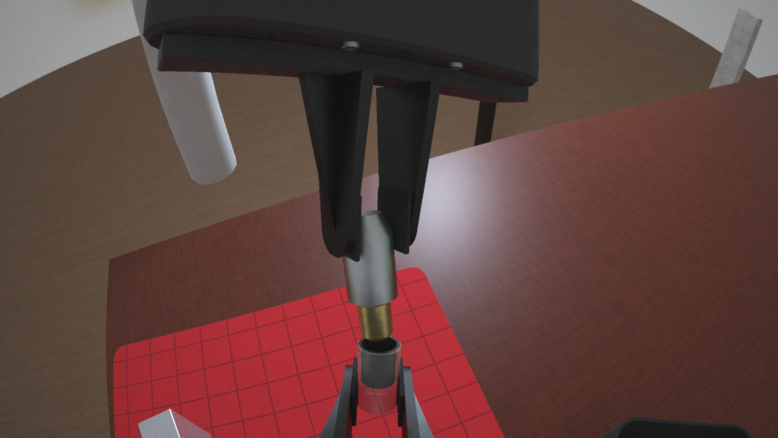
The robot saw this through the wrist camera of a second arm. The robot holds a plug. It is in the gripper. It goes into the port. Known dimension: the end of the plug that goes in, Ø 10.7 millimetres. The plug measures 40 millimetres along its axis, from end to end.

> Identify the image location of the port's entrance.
[379, 343]
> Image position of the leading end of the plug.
[377, 336]
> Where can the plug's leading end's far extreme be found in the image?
[377, 331]
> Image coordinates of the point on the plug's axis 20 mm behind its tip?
[370, 278]
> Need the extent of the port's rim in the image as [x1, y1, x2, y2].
[361, 335, 396, 352]
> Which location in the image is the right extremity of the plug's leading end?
[388, 335]
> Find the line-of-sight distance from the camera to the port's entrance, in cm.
13.6 cm
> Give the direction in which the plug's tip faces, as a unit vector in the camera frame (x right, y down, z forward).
[0.09, 0.98, 0.17]
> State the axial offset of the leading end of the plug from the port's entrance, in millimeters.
2.1
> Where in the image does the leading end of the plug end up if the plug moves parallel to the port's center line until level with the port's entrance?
[377, 342]
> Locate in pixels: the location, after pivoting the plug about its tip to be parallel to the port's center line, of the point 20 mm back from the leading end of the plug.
[379, 278]
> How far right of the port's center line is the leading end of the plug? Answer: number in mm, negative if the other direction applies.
-0.8
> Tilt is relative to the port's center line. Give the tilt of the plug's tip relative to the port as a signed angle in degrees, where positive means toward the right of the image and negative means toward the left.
+8°
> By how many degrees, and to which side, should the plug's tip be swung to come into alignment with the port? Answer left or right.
8 degrees, left
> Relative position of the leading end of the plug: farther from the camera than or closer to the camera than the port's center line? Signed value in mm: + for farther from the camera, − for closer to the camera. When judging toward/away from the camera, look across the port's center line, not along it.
0.9
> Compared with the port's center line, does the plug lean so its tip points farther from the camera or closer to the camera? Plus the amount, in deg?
1° closer
